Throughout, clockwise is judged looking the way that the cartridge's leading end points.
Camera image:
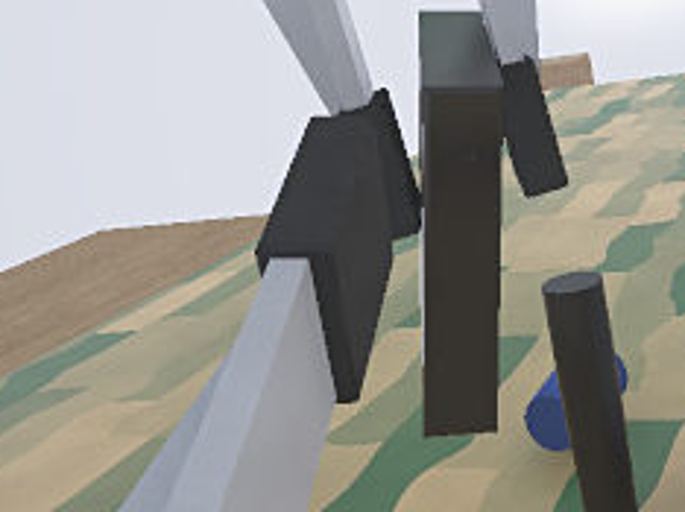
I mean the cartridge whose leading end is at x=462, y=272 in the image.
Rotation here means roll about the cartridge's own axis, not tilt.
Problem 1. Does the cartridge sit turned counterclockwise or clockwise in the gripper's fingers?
Counterclockwise
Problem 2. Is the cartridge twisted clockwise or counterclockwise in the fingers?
Counterclockwise
